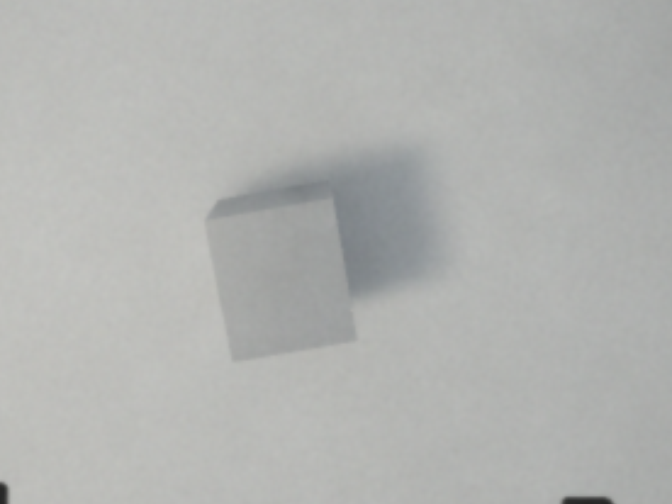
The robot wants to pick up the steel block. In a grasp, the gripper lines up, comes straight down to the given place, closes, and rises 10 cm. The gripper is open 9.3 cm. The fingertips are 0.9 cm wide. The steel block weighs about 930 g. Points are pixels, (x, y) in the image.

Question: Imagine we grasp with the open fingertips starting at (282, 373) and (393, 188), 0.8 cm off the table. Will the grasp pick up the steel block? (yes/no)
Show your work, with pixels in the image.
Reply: Way in: clear.
The fingers overlap it by 3.7 cm from their tips.
They meet a corner or a slope.
That's too steep for friction to hold.
Answer: no
